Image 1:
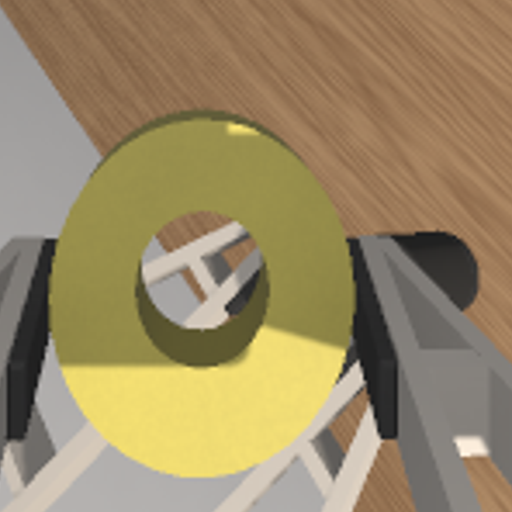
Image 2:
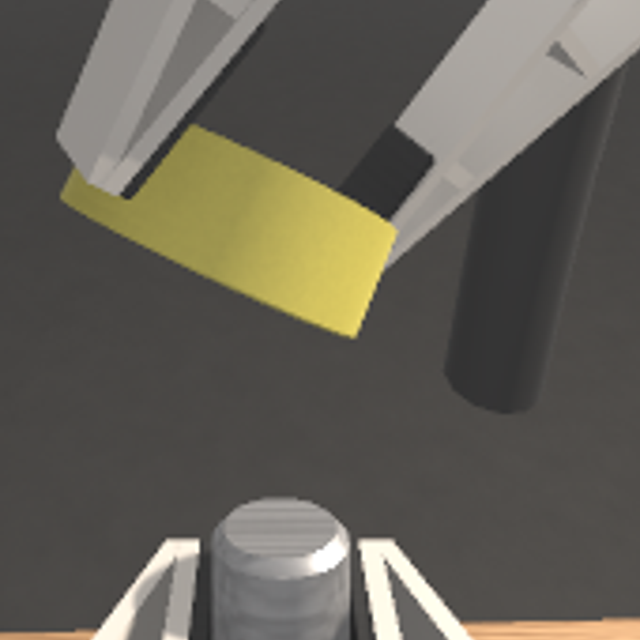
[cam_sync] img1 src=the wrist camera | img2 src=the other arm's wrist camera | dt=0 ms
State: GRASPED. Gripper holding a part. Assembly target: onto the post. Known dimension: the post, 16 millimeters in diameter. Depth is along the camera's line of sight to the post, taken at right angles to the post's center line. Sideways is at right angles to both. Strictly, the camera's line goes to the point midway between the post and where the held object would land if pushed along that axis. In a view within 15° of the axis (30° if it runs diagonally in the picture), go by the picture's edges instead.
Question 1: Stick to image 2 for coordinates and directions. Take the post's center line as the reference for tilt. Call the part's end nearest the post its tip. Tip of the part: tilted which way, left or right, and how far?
25° to the left
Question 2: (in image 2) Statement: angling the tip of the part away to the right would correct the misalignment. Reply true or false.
true
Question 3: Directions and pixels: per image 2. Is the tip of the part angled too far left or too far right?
Too far left
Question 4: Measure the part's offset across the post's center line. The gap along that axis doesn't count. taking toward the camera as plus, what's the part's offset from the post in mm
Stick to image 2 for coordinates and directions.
-1.4 mm
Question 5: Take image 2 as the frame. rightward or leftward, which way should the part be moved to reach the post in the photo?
rightward
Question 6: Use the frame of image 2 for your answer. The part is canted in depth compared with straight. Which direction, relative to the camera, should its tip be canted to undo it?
Away from the camera
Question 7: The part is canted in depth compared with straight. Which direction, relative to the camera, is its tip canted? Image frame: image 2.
Toward the camera
